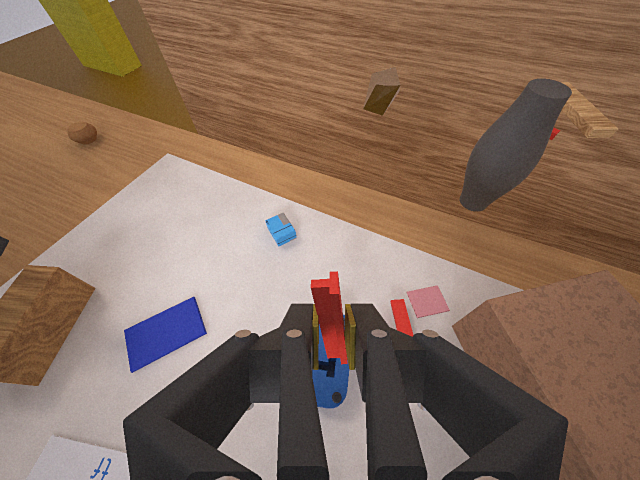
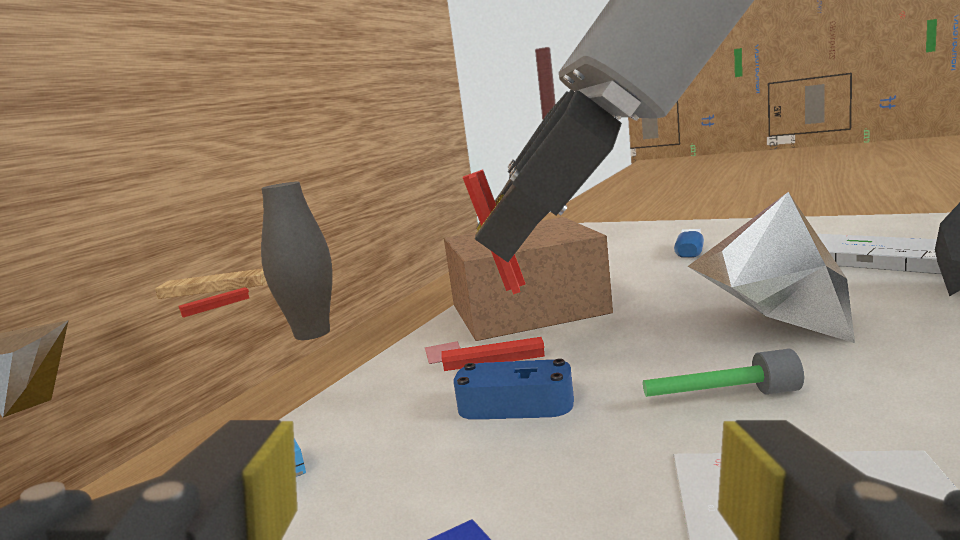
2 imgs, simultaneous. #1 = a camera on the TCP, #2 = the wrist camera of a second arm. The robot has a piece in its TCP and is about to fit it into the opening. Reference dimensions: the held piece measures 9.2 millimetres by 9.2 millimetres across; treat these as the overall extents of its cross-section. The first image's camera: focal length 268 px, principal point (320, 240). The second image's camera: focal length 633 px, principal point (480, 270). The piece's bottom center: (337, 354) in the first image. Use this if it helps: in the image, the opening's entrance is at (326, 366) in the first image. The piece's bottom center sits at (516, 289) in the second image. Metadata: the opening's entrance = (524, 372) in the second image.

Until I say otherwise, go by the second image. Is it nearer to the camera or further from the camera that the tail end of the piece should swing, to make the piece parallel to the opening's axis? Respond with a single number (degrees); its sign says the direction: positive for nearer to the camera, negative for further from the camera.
-5.9
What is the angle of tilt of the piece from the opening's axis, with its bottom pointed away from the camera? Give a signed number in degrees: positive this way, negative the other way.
5.9
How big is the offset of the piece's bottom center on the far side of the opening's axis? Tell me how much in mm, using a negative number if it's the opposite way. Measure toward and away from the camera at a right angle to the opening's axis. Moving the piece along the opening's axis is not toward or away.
5.2
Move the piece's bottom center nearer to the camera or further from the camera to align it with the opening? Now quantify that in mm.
5.2 mm nearer
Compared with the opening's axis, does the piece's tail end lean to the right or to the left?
Left
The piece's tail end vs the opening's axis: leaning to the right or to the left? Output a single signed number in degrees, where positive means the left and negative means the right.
12.7
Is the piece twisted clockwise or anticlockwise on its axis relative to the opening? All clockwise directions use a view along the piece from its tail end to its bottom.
Anticlockwise
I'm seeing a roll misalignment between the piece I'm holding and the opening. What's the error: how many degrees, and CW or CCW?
9.4° CCW
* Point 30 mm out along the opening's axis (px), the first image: (326, 356)
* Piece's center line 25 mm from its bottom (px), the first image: (332, 327)
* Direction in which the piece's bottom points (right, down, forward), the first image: [0.12, 0.72, 0.68]
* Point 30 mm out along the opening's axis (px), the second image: (517, 310)
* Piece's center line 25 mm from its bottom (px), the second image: (497, 239)
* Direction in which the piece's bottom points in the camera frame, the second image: [0.35, 0.88, 0.33]
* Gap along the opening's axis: 38.2 mm
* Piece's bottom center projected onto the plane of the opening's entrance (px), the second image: (525, 368)
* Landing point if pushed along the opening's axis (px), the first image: (335, 367)
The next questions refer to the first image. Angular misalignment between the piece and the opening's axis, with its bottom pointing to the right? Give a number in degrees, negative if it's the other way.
5.8
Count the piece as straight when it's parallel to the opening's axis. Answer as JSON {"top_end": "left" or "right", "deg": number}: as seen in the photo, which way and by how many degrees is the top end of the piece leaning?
{"top_end": "left", "deg": 5.8}
